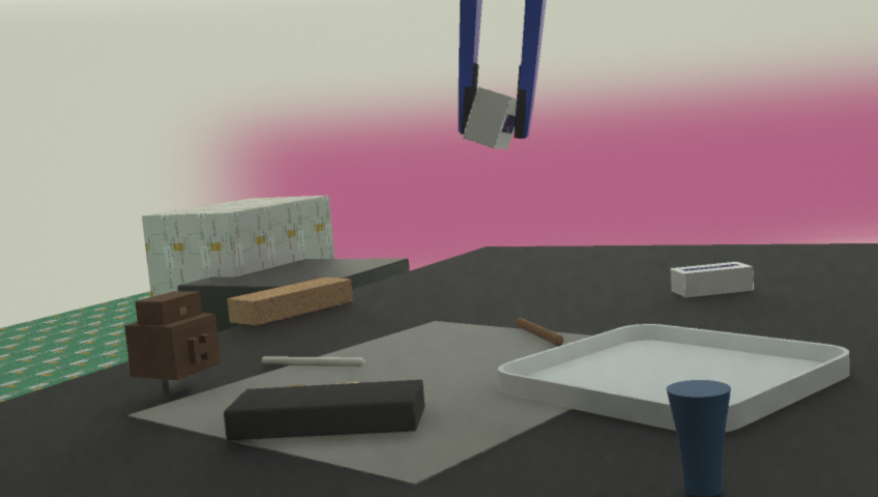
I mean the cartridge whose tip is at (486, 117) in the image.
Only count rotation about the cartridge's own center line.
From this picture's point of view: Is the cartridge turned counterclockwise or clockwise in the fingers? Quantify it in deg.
14.1° clockwise
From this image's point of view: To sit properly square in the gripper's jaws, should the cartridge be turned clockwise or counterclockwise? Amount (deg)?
14.1° counterclockwise
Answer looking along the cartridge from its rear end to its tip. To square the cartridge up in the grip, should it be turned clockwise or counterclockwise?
clockwise
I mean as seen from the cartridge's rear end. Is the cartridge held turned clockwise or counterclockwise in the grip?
counterclockwise
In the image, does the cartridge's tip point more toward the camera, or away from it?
toward
